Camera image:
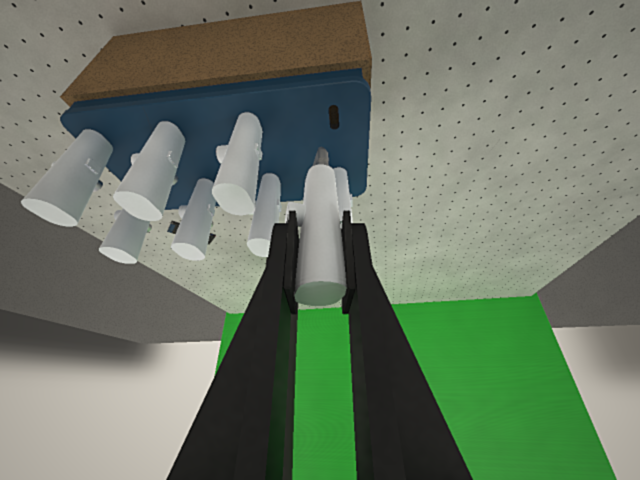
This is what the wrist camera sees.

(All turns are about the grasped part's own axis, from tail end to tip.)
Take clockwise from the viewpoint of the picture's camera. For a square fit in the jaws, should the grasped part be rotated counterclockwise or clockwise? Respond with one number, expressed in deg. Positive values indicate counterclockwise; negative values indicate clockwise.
+15
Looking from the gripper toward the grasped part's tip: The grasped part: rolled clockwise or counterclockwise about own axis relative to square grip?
Clockwise
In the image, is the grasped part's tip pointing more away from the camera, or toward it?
Away
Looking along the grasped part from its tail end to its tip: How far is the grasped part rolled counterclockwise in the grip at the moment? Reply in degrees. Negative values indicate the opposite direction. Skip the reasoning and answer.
-15
